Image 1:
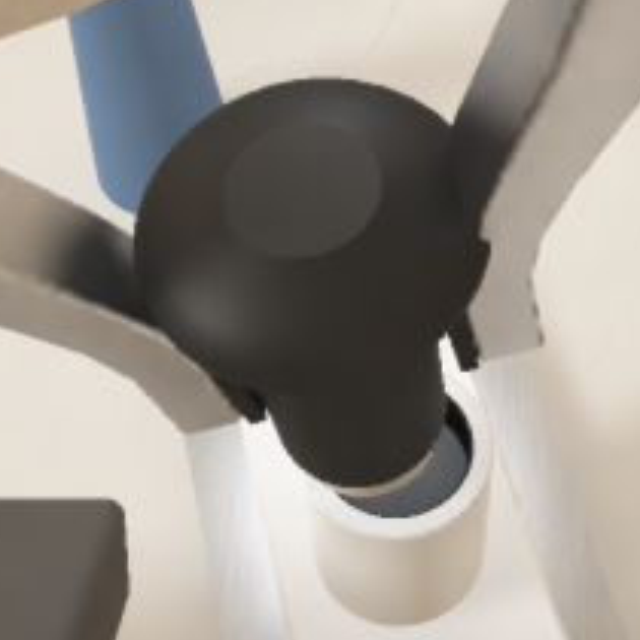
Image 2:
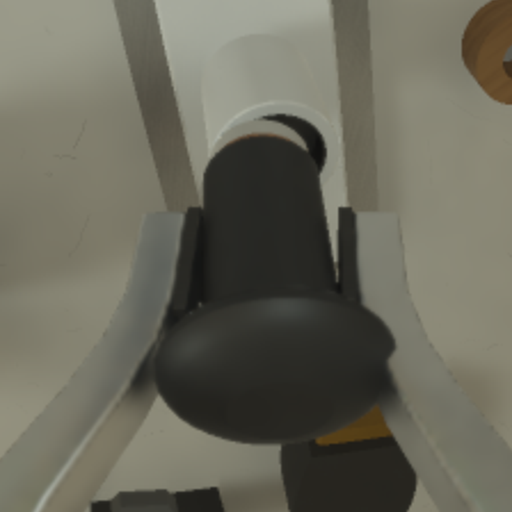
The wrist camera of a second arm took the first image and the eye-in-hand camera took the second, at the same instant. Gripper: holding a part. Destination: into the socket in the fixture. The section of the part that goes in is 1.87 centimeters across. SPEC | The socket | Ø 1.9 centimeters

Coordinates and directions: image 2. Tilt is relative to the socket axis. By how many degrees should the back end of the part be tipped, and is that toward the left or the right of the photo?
5°, toward the right.

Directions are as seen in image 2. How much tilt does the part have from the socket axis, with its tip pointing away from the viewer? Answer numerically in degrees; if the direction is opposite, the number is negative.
-3

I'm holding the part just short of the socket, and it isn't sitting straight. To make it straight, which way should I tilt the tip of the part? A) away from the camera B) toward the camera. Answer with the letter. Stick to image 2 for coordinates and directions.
A

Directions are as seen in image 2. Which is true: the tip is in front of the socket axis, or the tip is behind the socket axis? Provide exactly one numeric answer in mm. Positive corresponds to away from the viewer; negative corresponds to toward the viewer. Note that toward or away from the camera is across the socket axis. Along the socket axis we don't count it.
-2.4

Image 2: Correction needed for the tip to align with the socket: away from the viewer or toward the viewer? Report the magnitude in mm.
2.4 mm away
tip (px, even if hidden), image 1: (366, 429)
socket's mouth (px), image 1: (395, 444)
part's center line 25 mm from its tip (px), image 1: (342, 341)
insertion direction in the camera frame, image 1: [0.03, 0.60, 0.80]
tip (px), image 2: (259, 157)
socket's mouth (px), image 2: (275, 158)
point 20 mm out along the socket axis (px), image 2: (292, 222)
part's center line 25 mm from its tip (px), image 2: (266, 250)
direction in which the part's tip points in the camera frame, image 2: [-0.10, -0.68, 0.73]
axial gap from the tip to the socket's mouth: 1.9 mm
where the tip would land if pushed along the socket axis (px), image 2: (258, 152)
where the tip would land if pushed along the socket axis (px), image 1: (366, 436)
